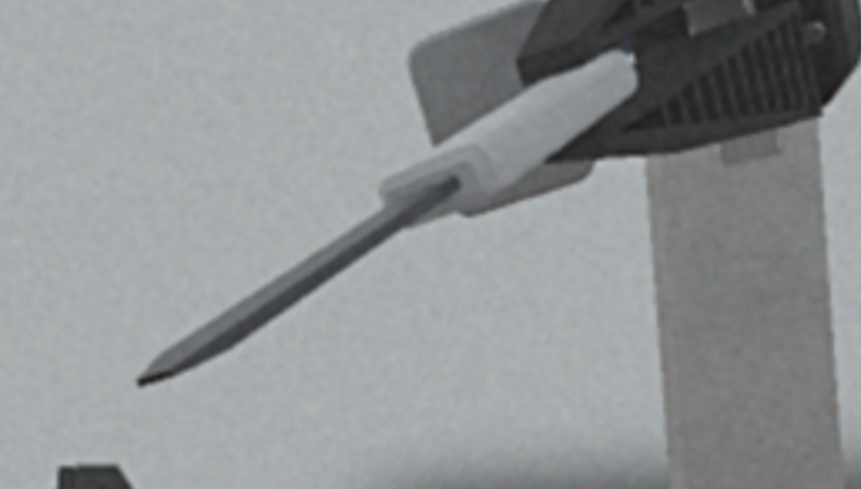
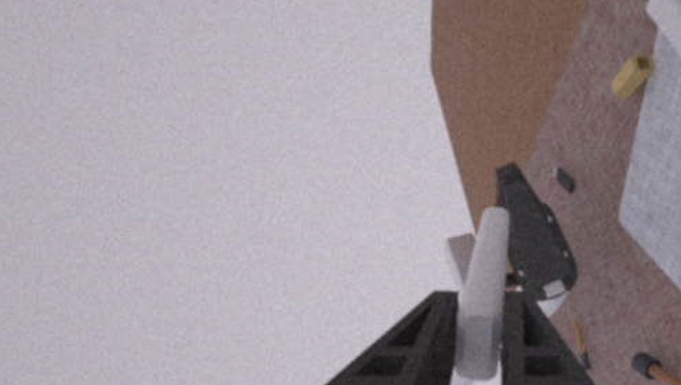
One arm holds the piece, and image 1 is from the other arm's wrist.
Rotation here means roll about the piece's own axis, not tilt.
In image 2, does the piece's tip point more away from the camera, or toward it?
away
